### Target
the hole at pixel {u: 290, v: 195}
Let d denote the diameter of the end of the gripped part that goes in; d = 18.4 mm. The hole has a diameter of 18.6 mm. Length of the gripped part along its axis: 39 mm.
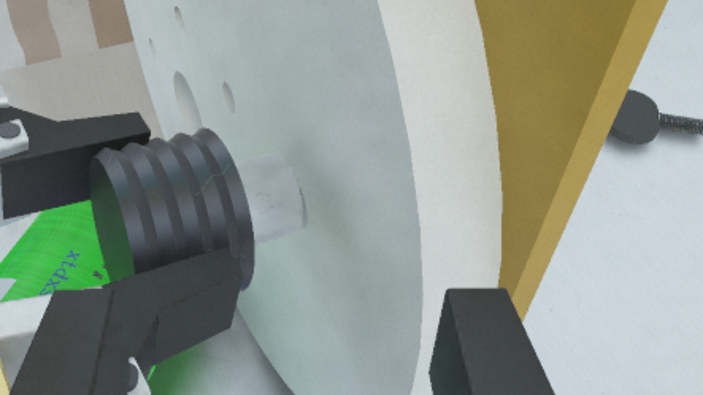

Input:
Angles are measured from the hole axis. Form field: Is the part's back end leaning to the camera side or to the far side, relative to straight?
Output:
The back end leans 7° to the camera side.

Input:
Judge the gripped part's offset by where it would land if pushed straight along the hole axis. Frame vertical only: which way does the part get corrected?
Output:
Toward the bottom

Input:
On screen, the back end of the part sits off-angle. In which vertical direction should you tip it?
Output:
Down

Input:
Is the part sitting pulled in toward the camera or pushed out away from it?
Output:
Pulled in toward the camera, 22.8 mm.
